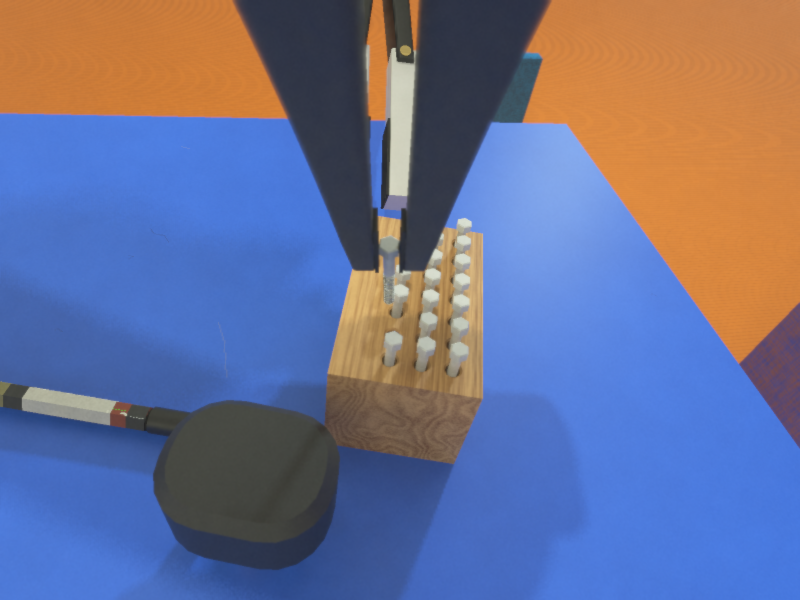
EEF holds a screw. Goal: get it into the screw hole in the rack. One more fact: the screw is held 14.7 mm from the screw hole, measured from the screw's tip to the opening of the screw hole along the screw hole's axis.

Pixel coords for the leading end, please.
(388, 300)
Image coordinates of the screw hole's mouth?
(393, 334)
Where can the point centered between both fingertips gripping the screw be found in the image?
(389, 262)
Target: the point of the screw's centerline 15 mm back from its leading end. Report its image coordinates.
(389, 269)
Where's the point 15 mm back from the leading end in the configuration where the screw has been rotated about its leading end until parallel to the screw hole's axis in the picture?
(395, 260)
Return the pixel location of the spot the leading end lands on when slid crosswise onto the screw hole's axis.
(399, 301)
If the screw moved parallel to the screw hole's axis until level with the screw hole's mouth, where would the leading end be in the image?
(383, 333)
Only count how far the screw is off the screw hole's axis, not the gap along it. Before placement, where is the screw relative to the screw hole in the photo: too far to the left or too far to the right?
It's too far to the left.
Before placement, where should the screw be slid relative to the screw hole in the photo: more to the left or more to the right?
It should be slid more to the right.
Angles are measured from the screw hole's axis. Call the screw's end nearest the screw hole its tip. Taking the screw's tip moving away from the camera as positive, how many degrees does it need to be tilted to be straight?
-12.6°
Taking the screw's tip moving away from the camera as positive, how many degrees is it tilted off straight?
12.6°
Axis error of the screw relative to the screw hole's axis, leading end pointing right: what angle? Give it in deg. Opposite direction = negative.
4.4
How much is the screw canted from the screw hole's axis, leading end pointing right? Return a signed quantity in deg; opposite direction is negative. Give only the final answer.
4.4
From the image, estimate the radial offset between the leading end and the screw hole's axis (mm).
3.0
